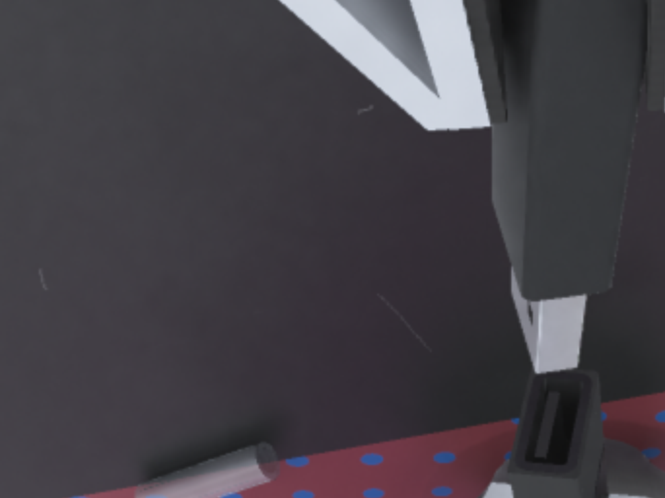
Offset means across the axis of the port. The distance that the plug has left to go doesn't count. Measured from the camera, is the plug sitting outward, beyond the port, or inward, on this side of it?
Outward
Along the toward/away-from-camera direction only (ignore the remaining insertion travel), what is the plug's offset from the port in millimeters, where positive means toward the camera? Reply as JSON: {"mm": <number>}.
{"mm": -2}
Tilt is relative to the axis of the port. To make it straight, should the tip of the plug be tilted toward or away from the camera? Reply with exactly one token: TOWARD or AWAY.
TOWARD
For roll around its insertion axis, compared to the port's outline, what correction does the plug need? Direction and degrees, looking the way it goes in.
Clockwise 24°
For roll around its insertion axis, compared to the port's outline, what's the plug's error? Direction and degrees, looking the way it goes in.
Counterclockwise 24°
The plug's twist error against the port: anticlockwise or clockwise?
The twist error is anticlockwise.
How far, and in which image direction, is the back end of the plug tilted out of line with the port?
8° to the right
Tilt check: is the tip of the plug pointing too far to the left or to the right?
left
